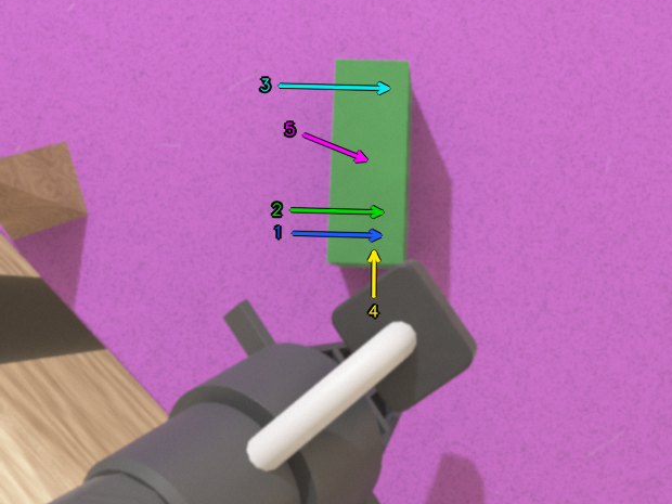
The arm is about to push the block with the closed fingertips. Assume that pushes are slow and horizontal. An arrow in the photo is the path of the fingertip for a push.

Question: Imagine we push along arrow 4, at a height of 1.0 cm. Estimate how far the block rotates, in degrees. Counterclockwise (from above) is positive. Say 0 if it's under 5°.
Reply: 0

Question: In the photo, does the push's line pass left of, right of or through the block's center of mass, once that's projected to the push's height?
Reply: Through it

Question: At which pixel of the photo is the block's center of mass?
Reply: (372, 168)

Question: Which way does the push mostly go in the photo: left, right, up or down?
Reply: up

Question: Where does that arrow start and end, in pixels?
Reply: From (373, 296) to (374, 252)
